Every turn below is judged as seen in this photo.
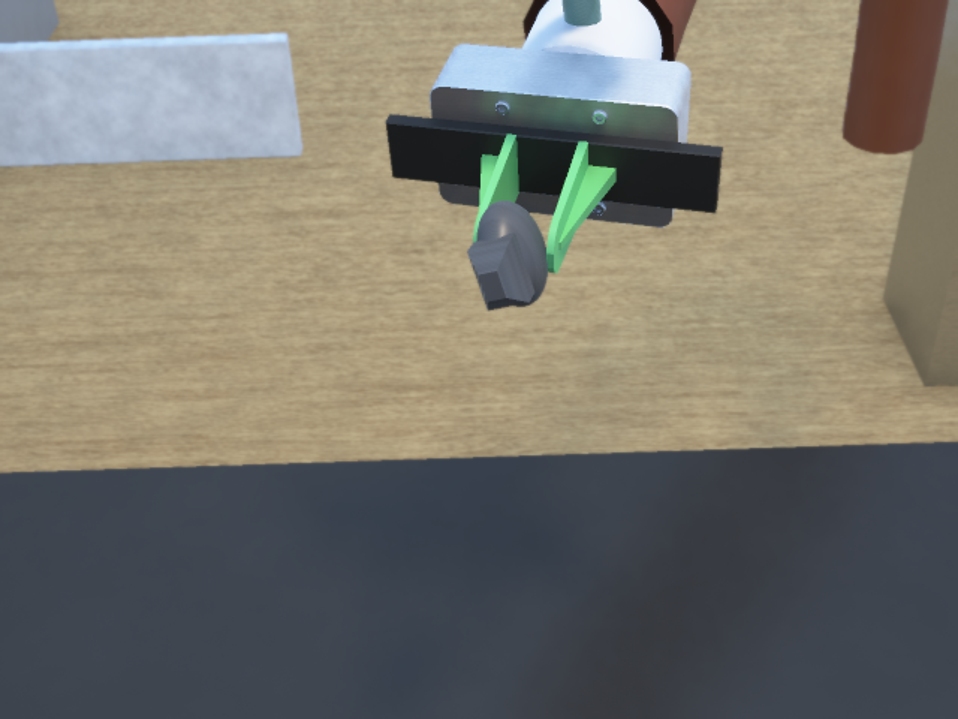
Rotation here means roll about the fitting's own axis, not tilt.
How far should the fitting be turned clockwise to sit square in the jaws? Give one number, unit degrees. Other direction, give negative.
20
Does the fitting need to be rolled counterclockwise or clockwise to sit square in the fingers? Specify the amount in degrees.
clockwise, 20°
